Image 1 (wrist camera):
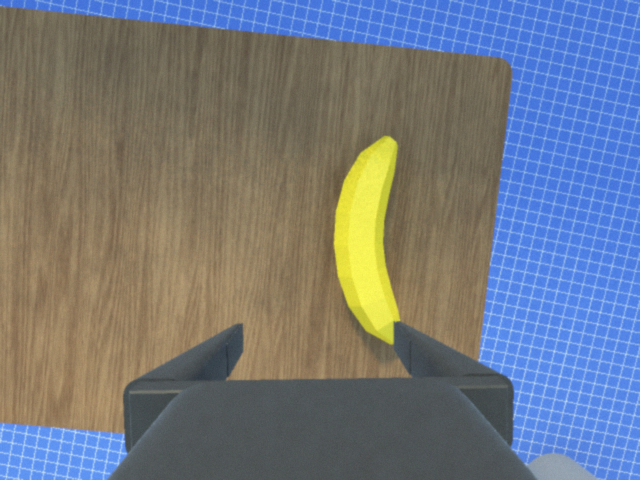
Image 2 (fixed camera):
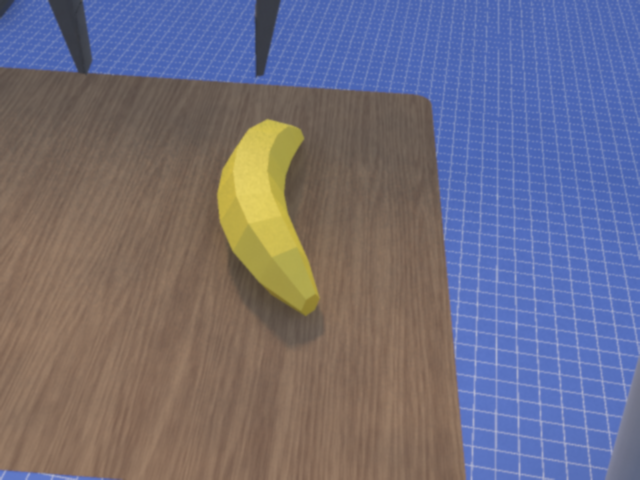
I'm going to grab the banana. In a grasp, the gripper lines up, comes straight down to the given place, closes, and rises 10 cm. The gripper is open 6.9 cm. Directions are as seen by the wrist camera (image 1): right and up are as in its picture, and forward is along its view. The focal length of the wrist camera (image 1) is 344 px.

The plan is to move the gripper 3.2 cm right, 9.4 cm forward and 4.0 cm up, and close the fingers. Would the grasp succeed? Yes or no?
Yes
